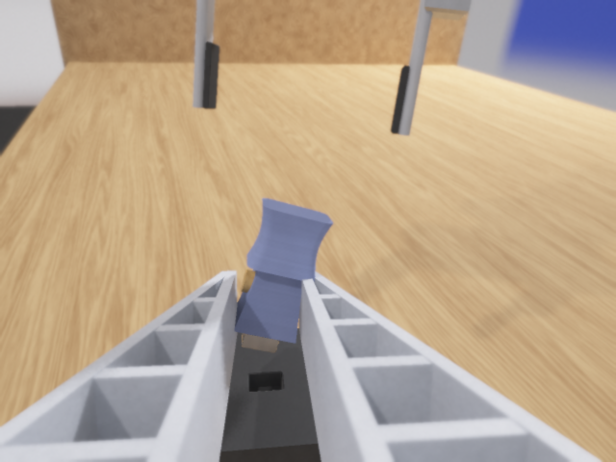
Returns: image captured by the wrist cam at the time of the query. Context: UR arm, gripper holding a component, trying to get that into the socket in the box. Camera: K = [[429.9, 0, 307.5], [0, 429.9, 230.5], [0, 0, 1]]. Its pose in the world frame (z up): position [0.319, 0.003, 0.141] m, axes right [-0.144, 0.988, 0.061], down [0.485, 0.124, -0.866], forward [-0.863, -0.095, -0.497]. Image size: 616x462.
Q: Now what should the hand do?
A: Swing the component's upper end 14 degrees left and 15 degrees towards the camera, pivoting on its tip. Turn it 3 degrees counterclockwise, as seen from its upper end. Move the component 2.1 mm right and 2.8 mm away from the camera. Then slide it straight in.
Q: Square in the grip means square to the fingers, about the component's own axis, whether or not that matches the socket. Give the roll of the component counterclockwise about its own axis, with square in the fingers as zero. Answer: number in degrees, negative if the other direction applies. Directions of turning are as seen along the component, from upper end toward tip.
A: 2
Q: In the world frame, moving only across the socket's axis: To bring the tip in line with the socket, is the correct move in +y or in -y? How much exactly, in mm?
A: +y, 1.4 mm
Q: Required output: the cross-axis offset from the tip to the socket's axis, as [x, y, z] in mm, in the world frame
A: [-3.2, 1.4, 0.0]
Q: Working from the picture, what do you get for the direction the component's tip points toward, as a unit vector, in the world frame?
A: [0.30, -0.18, -0.94]
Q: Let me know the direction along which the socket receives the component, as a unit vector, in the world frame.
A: [0.00, 0.00, -1.00]
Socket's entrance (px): (265, 381)
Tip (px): (258, 344)
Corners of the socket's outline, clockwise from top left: (248, 373), (281, 371), (283, 389), (248, 391)
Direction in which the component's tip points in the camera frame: [-0.28, 0.93, 0.23]
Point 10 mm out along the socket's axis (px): (266, 355)
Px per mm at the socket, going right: 3.6
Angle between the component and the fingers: 85 degrees
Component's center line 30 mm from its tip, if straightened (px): (258, 244)
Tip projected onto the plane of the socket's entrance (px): (258, 389)
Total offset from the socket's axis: 3.5 mm
